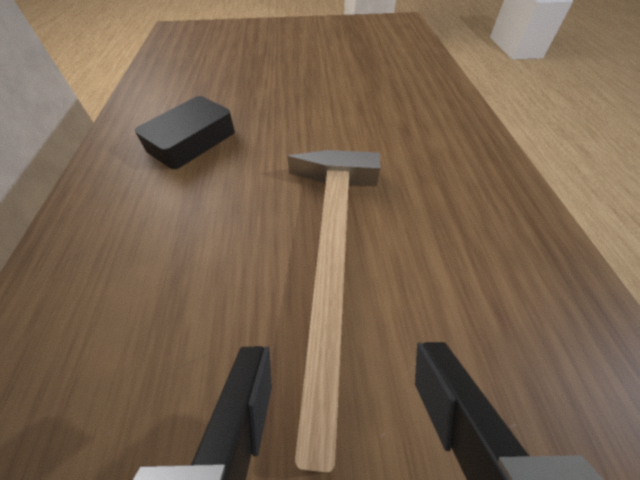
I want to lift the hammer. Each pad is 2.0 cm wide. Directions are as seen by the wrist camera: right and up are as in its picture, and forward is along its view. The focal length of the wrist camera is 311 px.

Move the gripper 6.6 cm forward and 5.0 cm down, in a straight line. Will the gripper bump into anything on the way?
Yes.

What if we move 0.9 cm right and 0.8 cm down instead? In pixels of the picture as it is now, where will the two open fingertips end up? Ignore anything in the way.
(292, 385) and (436, 382)

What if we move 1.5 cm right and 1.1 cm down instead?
(306, 392) and (451, 388)
